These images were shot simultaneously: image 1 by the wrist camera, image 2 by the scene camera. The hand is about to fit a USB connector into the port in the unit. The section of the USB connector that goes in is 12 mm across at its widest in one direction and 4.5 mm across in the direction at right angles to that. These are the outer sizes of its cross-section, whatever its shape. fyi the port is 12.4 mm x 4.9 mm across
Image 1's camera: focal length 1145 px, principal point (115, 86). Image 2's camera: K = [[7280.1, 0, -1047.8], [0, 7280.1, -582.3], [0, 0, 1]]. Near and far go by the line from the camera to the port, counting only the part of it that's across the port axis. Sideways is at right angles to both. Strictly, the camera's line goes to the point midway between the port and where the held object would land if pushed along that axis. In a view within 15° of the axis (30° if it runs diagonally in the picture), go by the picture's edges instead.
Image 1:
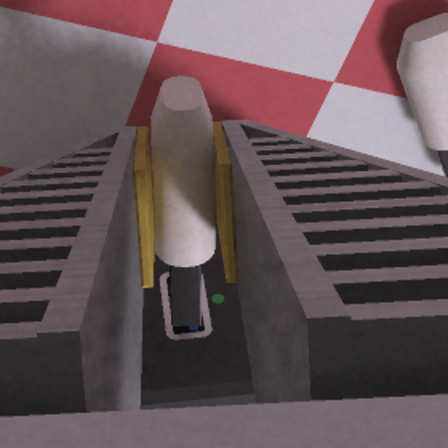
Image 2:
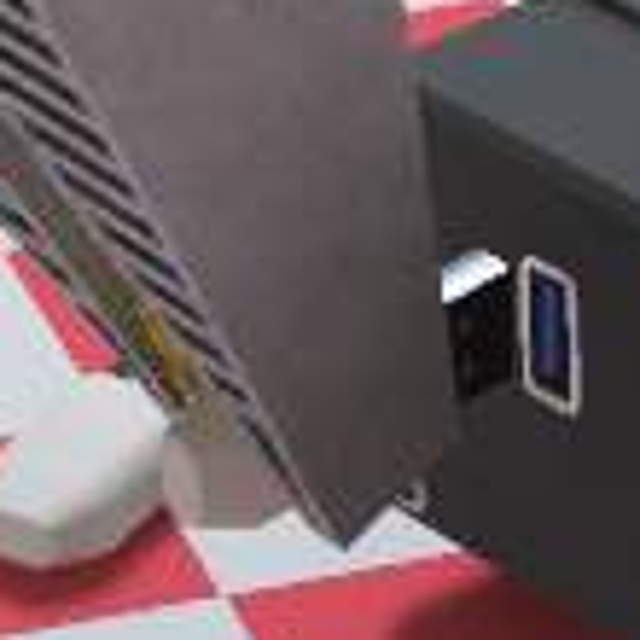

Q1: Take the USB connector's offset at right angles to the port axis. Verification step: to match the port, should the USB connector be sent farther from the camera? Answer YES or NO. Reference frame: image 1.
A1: YES
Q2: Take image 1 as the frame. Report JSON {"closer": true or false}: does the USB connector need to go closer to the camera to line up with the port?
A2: {"closer": false}
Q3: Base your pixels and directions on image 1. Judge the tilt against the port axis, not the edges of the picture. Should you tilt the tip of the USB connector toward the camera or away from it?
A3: away
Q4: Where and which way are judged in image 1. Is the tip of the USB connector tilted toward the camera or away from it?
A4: toward
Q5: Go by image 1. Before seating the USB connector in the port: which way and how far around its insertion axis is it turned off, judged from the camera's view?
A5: clockwise 4°
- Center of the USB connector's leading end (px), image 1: (185, 300)
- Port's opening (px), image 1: (185, 303)
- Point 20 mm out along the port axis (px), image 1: (178, 209)
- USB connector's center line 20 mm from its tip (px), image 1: (183, 191)
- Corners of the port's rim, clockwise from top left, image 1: (165, 277), (196, 274), (205, 331), (173, 334)
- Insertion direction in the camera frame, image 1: [0.08, 0.81, 0.58]
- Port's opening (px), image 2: (549, 335)
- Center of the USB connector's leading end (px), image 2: (498, 309)
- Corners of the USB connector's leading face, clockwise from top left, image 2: (478, 244), (512, 268), (518, 374), (485, 351)
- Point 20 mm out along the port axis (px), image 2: (383, 413)
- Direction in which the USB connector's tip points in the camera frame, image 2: [0.85, -0.37, 0.37]
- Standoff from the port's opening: 6.3 mm
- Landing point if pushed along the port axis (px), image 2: (551, 285)
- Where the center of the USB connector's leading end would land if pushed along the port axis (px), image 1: (187, 329)
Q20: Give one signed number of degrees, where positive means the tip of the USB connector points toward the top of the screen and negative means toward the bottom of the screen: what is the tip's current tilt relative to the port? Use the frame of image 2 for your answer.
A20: 3
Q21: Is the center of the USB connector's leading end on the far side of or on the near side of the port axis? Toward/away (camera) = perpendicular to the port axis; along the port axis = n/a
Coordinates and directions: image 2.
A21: Near side
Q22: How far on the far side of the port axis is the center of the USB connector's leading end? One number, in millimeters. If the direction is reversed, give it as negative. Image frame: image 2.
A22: -3.6
